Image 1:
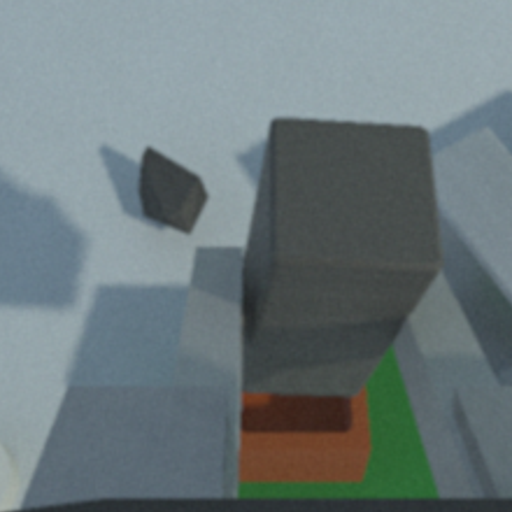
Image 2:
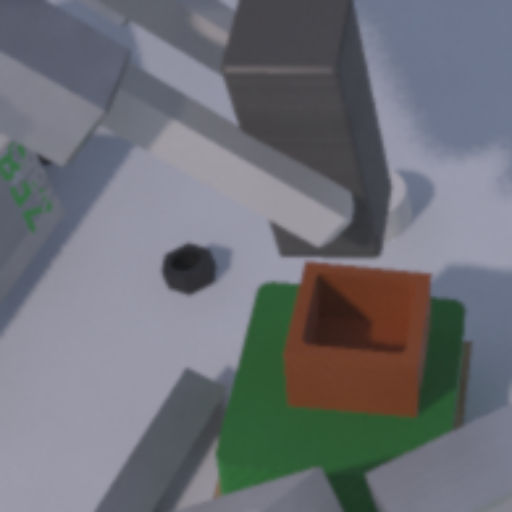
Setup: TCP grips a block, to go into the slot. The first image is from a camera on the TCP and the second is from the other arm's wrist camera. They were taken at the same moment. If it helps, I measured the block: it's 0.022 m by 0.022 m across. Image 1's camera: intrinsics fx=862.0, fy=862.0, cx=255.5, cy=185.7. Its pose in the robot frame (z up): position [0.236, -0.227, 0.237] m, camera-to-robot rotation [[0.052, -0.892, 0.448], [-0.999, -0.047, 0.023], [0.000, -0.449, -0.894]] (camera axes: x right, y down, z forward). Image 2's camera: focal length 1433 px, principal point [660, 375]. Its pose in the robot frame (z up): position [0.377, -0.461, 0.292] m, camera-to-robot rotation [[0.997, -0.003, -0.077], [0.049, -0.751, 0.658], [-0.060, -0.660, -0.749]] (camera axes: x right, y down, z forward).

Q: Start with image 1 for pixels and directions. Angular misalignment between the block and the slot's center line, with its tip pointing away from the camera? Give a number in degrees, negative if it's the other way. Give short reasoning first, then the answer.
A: Tip at [297, 336]
50 mm back along its center line: [349, 202]
If it were straight, that would be at [310, 160]
The difference has a component of 35.9 px toward the camera
At about 5.74 px/mm, that's 35.9 / 5.74 = 6.3 mm
Its rear end leans asin(6.3 / 50) = 7° that way, so its tip points away from the camera
So: 7
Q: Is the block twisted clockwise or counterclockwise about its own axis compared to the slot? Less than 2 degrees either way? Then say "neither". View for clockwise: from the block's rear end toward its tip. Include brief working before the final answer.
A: Across its tip, its midline runs from [241, 334] to [352, 338]
Matched to the slot, that would run from [241, 334] to [352, 338]
So it's rolled about 0°
So: neither
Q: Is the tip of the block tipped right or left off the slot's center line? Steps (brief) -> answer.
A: Tip at [297, 336]
50 mm back along its center line: [349, 202]
If it were straight, that would be at [310, 160]
The difference has a component of 41.0 px right
At about 7.41 px/mm, that's 41.0 / 7.41 = 5.5 mm
Its rear end leans asin(5.5 / 50) = 6° that way, so its tip points left
So: Left
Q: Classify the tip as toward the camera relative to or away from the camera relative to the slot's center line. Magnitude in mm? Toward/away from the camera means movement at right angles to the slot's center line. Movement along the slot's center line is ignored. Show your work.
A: Image 1: tip at [297, 336], slot at [294, 379]
Image 2: tip at [337, 221], slot at [360, 312]
Let g be the gap along the axis, d the offset away from image 1's camera, and s the offset to the right in image 1
s ≈ -0.1 mm
In image 1 it looks 7.7 mm out along the axis: 0.44 g + 0.9 d = 7.7
In image 2 it looks 19.8 mm out along the axis: 0.69 g - 0.18 d - 0.71 s = 19.8
Solving: g = 27.3 mm, d = -4.8 mm
So: Toward, 4.8 mm
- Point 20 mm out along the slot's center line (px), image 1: [297, 333]
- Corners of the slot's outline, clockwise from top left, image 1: [239, 330], [346, 330], [353, 433], [237, 433]
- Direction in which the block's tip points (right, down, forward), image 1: [-0.10, 0.51, 0.86]
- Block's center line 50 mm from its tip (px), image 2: [291, 45]
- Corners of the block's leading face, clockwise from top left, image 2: [297, 187], [389, 187], [378, 258], [282, 257]
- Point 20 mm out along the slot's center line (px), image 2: [359, 250]
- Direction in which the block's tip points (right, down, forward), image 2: [-0.01, 0.58, 0.81]
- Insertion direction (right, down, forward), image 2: [-0.14, 0.65, 0.74]
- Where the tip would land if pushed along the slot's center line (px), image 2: [340, 308]
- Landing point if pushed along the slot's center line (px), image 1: [292, 400]
